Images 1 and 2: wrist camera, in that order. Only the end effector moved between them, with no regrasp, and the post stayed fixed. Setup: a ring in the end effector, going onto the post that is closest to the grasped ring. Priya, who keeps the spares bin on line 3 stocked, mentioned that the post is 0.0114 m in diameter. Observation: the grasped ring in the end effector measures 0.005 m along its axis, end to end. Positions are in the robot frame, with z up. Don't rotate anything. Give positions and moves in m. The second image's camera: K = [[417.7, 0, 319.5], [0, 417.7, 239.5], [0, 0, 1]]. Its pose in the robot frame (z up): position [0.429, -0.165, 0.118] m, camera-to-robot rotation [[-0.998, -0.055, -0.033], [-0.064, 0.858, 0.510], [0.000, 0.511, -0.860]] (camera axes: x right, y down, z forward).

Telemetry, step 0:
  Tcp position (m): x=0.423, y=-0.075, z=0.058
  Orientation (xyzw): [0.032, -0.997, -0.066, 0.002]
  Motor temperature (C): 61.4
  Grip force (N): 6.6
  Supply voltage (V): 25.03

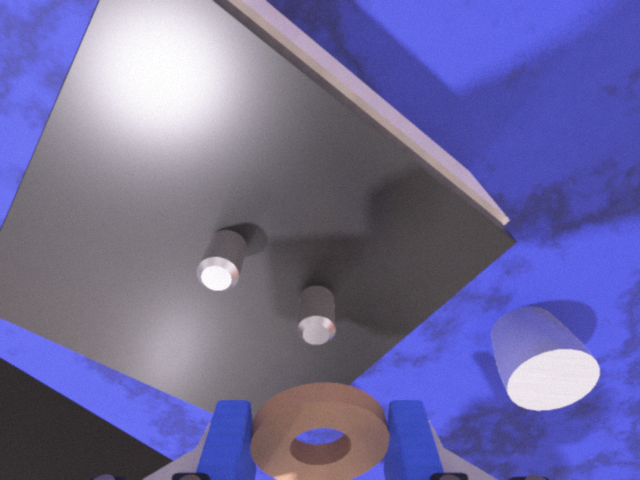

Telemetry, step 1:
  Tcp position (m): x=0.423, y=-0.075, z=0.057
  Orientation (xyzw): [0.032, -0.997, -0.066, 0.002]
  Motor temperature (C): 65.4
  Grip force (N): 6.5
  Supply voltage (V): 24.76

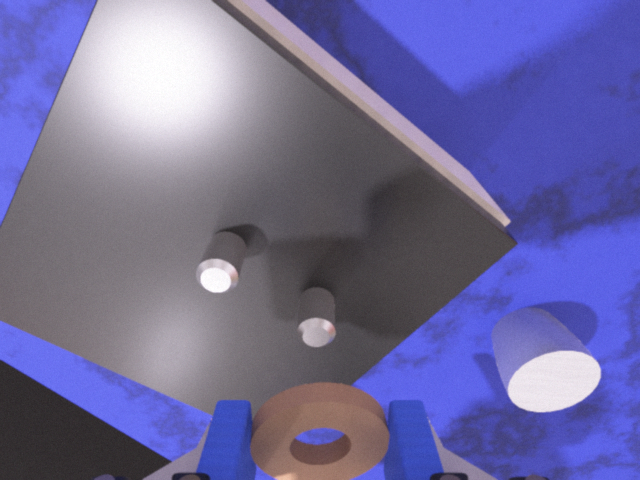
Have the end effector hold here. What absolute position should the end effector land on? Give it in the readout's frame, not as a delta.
x=0.423, y=-0.075, z=0.057

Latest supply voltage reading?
24.76 V
